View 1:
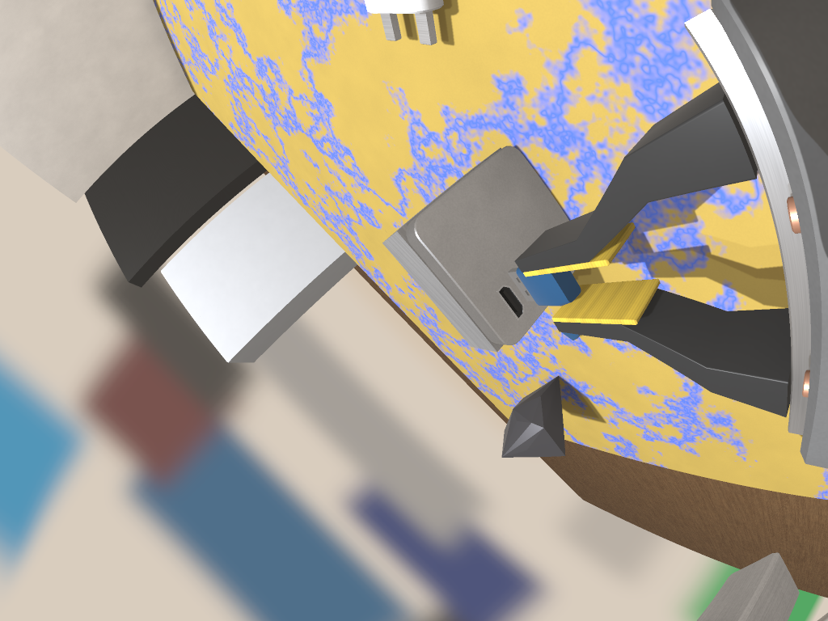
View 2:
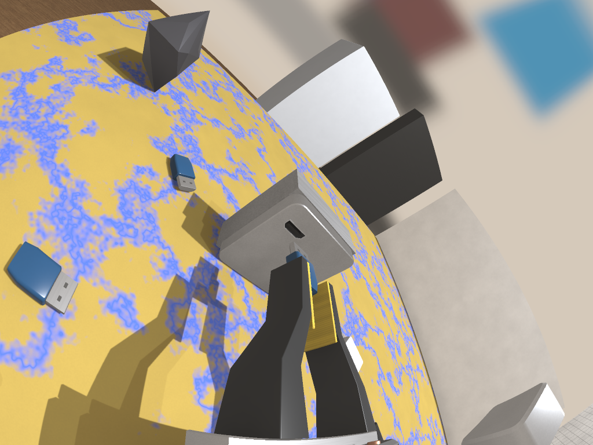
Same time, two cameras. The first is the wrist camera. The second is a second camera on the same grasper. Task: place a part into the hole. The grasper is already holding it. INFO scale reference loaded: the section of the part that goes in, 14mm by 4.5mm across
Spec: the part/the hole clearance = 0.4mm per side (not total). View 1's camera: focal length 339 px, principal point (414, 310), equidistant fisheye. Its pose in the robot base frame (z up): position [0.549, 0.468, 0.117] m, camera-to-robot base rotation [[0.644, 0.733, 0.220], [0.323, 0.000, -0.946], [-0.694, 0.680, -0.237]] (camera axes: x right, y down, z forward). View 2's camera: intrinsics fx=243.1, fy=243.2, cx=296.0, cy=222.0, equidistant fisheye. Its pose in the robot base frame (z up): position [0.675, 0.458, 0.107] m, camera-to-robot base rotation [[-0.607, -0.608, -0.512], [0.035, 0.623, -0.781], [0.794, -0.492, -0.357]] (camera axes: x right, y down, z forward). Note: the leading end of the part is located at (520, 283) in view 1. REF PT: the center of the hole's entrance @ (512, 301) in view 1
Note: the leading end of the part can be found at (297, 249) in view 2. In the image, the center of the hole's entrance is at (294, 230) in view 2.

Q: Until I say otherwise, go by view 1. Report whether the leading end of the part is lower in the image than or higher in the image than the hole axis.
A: Higher
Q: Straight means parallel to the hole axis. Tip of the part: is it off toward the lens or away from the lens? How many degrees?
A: Away from the lens, 5.3°
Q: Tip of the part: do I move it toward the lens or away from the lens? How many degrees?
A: Toward the lens, 5.3°
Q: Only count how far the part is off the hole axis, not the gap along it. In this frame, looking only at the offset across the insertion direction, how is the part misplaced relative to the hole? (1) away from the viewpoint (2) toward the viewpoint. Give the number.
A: 2
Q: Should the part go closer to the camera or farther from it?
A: Farther
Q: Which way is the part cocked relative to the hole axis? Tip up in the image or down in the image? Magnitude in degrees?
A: 1.3° up
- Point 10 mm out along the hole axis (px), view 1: (527, 300)
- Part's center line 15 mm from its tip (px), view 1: (542, 281)
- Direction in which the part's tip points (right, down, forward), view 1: [-0.24, -0.03, 0.97]
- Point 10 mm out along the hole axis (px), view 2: (294, 242)
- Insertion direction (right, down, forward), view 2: [-0.03, -0.62, 0.78]
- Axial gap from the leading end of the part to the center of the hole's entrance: 9 mm
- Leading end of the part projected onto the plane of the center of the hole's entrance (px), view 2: (296, 239)
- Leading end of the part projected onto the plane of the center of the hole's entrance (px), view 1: (507, 285)
